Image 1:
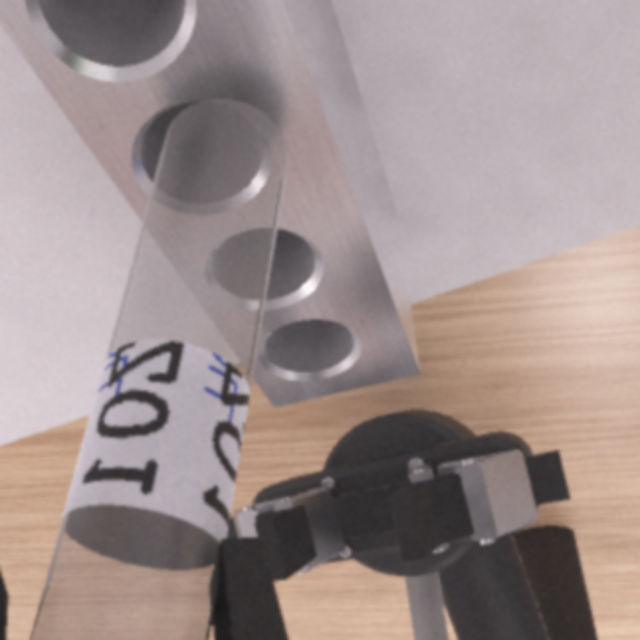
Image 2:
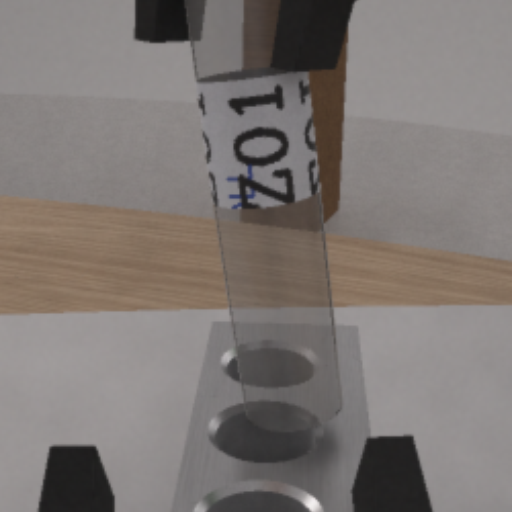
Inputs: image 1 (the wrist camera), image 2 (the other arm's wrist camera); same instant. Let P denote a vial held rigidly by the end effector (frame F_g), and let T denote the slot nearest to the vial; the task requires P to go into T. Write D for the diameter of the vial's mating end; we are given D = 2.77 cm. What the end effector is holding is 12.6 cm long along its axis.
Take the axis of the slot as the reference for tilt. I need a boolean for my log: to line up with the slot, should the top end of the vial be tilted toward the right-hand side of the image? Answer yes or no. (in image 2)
yes

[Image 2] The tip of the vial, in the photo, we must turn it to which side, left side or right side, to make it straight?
left

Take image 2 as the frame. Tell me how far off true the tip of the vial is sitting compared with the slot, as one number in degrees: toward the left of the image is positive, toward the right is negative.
-8°

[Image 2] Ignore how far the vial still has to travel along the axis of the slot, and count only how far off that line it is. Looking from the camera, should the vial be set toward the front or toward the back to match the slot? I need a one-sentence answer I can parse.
It should be set toward the front.

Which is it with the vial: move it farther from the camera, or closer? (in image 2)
Move it closer to the camera, 3.6 mm.

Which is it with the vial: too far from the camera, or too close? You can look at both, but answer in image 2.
Too far from the camera, 3.6 mm.

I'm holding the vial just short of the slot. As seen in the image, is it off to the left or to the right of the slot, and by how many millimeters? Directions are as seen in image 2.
To the right, 8.2 mm

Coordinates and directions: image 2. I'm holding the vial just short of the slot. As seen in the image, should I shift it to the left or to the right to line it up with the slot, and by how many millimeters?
To the left, 8.2 mm

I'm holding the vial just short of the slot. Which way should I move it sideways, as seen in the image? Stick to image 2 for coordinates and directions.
Left.

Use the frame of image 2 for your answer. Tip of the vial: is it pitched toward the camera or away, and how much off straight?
Toward, 3°
